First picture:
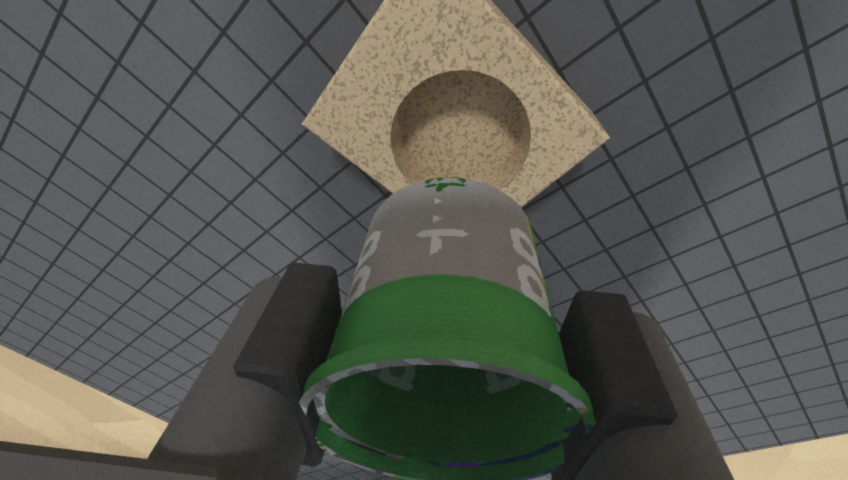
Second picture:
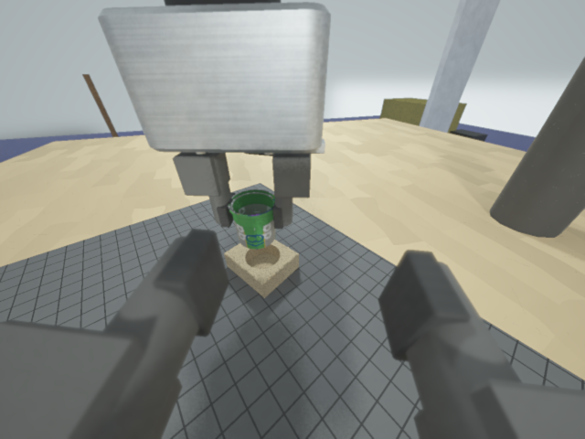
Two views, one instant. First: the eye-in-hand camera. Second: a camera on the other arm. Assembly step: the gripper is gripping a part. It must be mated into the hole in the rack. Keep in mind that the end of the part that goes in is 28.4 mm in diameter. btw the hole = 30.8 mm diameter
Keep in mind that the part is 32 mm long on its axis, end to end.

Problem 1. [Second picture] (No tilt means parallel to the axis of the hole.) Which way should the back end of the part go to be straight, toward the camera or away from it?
Away from the camera, by 4°.
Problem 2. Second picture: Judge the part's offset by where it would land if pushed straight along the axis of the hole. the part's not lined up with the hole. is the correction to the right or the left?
to the right
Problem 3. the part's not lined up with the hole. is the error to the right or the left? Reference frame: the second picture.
to the left
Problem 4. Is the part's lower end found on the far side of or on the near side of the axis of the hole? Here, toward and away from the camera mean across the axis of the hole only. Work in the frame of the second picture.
near side
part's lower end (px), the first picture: (449, 246)
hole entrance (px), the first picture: (459, 143)
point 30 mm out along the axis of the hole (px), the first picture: (455, 222)
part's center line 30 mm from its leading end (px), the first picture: (443, 421)
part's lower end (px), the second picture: (257, 235)
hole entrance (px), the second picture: (262, 255)
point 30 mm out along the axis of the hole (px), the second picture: (259, 228)
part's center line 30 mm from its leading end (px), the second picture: (253, 203)
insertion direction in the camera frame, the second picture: [0.01, 0.82, 0.57]
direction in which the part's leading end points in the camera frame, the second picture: [-0.01, 0.78, 0.62]
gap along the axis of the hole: 27.9 mm
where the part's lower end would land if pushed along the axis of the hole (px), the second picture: (260, 260)
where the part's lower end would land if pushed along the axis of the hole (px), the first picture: (454, 170)
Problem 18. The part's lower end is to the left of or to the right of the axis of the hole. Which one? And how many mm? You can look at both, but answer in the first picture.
left, 0.8 mm
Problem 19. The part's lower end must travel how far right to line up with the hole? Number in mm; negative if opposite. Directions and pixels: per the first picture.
0.8
